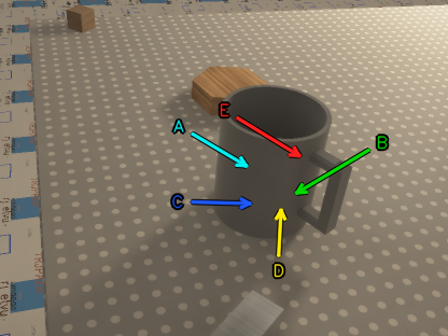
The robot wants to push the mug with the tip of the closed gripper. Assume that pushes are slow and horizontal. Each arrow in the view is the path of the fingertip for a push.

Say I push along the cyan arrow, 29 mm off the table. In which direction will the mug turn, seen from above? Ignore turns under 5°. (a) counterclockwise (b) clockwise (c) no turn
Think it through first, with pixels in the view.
The push goes from (192, 133) to (246, 165).
In the view, it goes mostly right.
The center of mass is at (272, 171). Projected to the push's height, it's at (271, 181).
The push's line passes through the center of mass.
Pushing right, through the center of mass, slides it with almost no turn.
Answer: c
